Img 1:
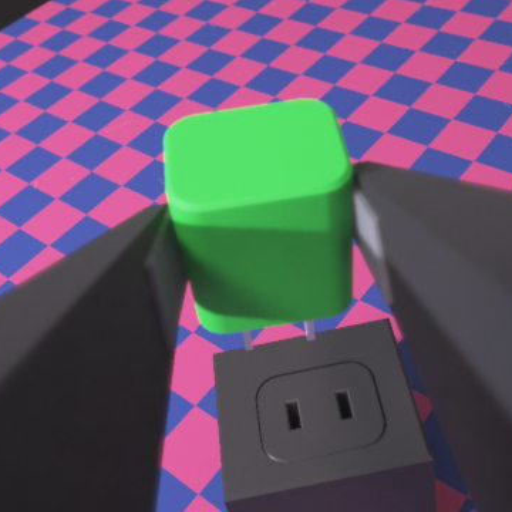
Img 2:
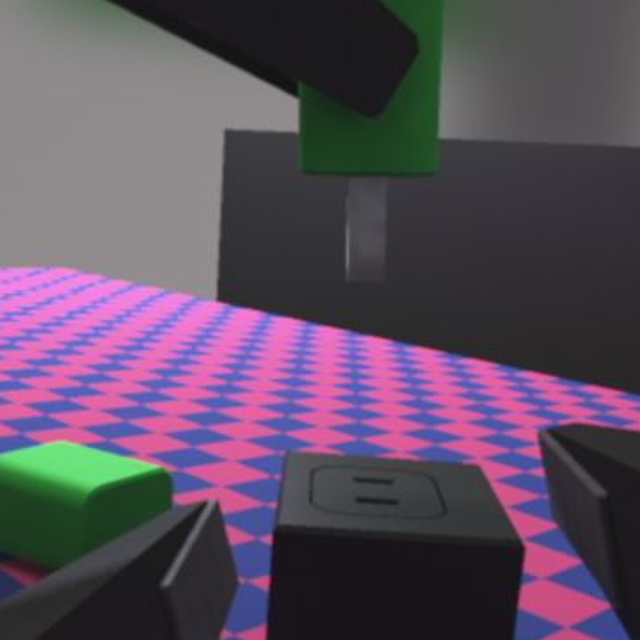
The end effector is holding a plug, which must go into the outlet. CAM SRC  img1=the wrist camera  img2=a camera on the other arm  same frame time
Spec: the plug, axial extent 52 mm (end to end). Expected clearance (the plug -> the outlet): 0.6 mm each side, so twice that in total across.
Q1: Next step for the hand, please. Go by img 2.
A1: Swing the plug's rear end 4° right and 5° away from the camera, pivoting on its lower end. Shift the plug 5.5 mm right and 4.3 mm toward the camera. Then push it straight in.
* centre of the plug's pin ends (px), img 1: (278, 333)
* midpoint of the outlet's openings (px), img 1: (318, 409)
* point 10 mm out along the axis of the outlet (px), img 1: (313, 386)
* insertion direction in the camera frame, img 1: [0.17, 0.75, 0.64]
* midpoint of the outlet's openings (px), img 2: (376, 490)
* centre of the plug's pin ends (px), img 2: (364, 276)
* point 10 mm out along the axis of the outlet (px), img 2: (380, 438)
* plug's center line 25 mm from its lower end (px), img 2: (366, 130)
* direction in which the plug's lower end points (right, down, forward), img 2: [-0.02, 0.94, 0.33]
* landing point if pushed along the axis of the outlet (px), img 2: (347, 481)
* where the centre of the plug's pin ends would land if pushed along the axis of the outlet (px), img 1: (303, 431)
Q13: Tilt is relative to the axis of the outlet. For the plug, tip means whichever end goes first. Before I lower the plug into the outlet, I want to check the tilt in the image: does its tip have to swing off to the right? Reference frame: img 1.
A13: Yes
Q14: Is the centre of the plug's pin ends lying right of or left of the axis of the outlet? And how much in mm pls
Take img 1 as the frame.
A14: left, 4.8 mm
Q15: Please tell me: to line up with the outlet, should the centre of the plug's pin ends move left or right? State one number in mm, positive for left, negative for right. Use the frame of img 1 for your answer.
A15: -4.8
